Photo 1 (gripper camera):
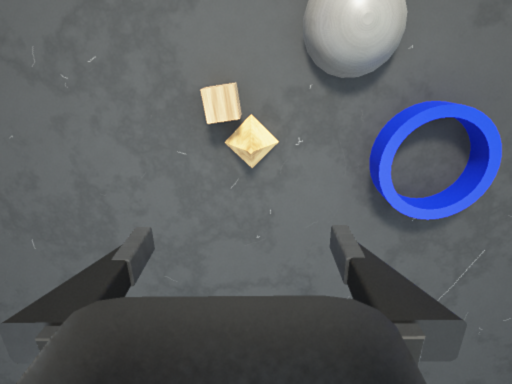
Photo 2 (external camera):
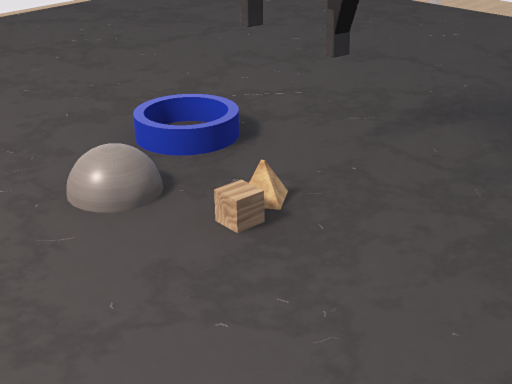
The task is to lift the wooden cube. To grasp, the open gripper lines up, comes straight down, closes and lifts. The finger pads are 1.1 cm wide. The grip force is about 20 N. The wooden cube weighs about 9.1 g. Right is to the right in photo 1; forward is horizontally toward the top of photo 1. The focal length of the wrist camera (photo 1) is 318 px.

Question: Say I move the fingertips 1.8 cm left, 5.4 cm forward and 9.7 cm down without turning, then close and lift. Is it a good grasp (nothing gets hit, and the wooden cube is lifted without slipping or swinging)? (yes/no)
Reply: yes

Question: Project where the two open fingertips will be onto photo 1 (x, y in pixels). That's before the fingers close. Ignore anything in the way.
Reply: (161, 109) and (285, 107)

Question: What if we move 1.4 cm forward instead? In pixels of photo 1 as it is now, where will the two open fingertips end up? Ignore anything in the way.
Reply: (150, 213) and (332, 211)

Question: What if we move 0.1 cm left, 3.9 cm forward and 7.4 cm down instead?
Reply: (178, 136) and (311, 134)

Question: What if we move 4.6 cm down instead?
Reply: (174, 203) and (315, 201)

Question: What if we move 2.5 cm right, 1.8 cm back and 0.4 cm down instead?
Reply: (205, 263) and (371, 261)

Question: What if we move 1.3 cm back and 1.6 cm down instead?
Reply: (164, 245) and (322, 243)

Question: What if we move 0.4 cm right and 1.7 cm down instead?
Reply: (169, 224) and (330, 222)

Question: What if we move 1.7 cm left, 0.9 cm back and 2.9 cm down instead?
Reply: (141, 227) and (291, 226)

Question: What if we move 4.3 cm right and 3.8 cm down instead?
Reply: (239, 208) and (385, 207)
